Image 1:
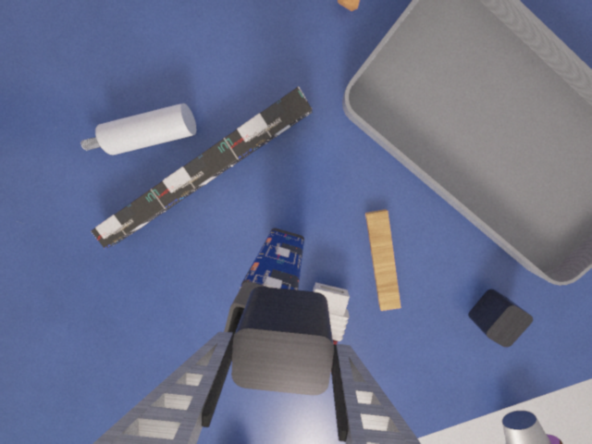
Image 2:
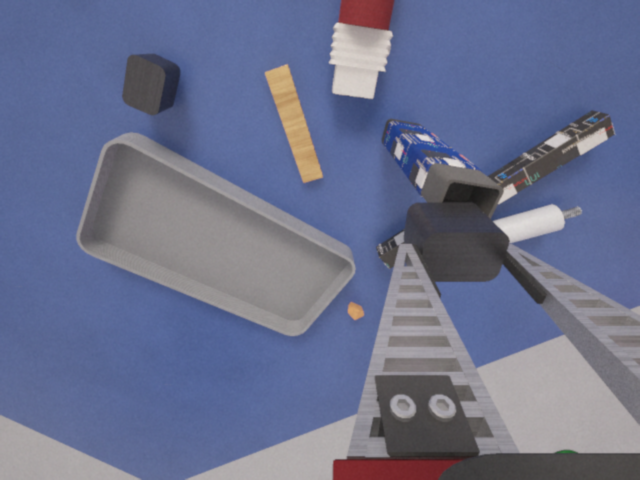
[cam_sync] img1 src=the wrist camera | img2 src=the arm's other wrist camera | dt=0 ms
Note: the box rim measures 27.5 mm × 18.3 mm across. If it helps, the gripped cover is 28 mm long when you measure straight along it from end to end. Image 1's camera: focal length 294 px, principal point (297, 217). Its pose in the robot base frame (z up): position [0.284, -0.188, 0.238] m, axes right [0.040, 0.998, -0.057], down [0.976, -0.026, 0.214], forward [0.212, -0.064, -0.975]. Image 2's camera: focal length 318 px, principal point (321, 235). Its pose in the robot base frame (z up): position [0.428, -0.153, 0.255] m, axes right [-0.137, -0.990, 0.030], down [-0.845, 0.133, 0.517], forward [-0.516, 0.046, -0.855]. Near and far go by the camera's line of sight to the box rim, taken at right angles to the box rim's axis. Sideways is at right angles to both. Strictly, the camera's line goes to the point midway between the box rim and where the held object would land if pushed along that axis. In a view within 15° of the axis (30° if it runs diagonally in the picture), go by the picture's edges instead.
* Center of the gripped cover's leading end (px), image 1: (287, 313)
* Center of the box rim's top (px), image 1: (257, 329)
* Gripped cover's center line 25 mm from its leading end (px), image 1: (282, 356)
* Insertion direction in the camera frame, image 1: [0.06, -0.21, 0.98]
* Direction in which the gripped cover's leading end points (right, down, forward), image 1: [0.03, -0.25, 0.97]
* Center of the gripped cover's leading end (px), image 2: (439, 224)
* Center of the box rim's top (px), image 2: (468, 202)
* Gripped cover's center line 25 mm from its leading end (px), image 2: (459, 253)
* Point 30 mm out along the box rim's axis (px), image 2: (503, 236)
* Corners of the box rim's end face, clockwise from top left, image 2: (448, 178), (506, 188), (488, 223), (433, 215)
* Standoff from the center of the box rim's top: 2.2 mm
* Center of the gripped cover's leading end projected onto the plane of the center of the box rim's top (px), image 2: (437, 222)
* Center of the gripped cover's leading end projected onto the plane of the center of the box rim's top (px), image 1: (287, 310)

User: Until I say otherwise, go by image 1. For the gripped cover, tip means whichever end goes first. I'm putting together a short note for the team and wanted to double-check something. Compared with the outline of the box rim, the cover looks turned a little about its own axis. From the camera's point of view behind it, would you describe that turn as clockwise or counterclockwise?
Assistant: Counterclockwise

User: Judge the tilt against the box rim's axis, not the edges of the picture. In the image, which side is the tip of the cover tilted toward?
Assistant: Left

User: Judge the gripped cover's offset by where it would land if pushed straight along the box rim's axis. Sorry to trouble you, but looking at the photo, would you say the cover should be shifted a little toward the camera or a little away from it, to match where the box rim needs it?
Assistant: away

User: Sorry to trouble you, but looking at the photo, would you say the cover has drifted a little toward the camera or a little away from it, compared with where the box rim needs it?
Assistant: toward
